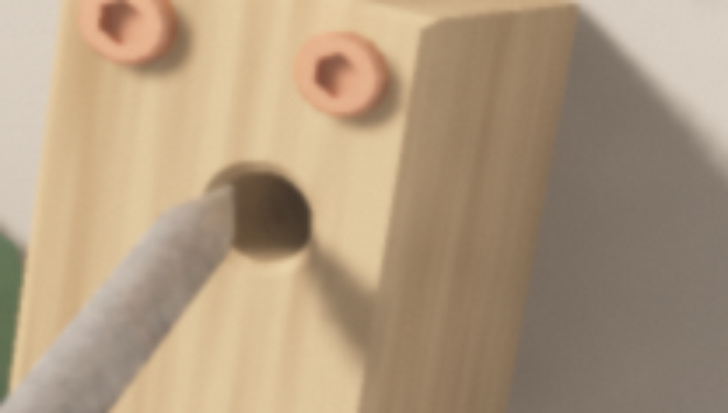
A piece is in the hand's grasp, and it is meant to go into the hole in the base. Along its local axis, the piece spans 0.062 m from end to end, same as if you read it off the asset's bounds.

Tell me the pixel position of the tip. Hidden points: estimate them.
[229, 190]
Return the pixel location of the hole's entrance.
[260, 218]
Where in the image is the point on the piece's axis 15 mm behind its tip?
[152, 288]
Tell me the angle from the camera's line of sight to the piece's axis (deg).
33
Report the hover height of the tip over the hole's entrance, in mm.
4
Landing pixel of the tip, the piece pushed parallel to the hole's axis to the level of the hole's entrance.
[251, 184]
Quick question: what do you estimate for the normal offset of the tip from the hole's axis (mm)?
3
